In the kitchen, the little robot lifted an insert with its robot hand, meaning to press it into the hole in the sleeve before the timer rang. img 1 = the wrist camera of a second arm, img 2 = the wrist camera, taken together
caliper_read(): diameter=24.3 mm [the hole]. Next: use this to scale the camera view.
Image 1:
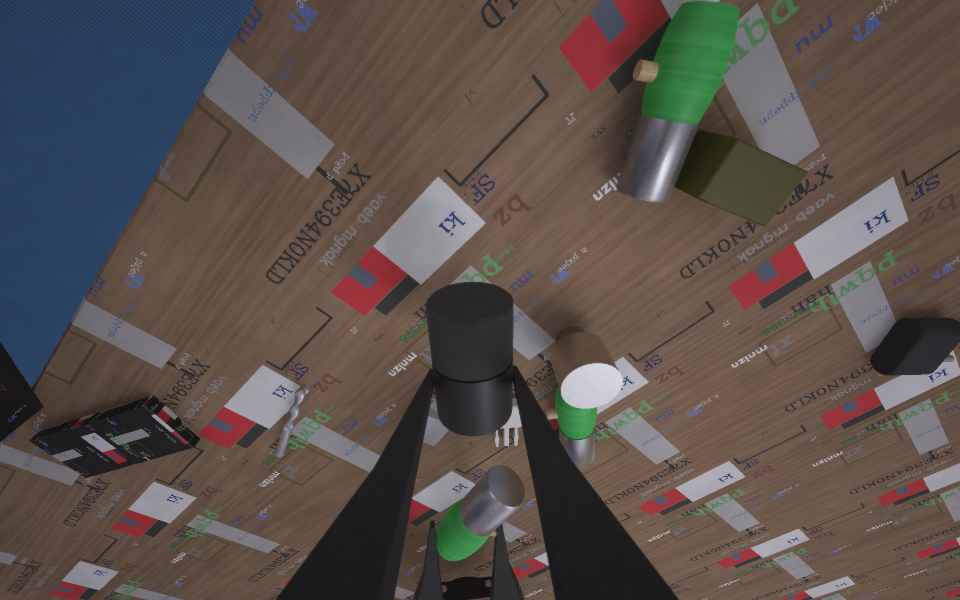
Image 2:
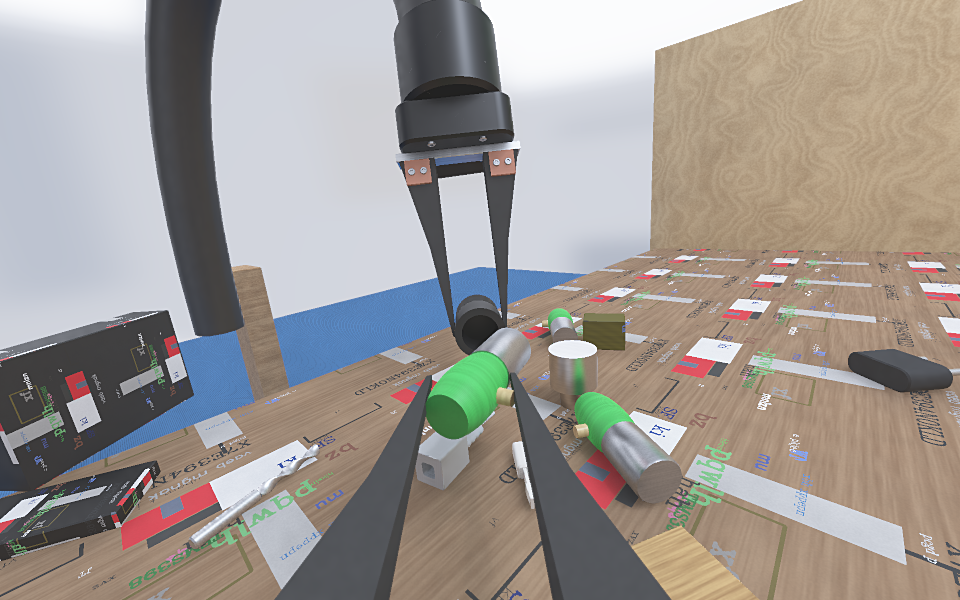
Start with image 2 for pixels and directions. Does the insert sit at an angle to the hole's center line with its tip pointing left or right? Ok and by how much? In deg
Right, 30°
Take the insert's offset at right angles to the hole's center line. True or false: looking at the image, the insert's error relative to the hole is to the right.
True
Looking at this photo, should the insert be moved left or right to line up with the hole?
It should be moved left.
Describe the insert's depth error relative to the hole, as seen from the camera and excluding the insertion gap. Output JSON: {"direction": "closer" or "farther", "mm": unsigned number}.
{"direction": "closer", "mm": 1.6}
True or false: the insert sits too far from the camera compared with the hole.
False
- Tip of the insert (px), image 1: [506, 485]
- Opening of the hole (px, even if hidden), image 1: [474, 406]
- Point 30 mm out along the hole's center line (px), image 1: [477, 453]
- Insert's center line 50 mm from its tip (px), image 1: [461, 530]
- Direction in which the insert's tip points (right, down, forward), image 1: [0.47, -0.75, -0.47]
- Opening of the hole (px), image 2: [480, 333]
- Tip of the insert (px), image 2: [511, 347]
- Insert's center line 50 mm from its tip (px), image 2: [465, 396]
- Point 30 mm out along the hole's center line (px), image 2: [483, 347]
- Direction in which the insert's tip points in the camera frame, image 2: [0.44, -0.29, 0.85]
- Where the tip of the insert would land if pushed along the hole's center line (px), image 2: [501, 324]
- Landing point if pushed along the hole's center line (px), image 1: [506, 412]
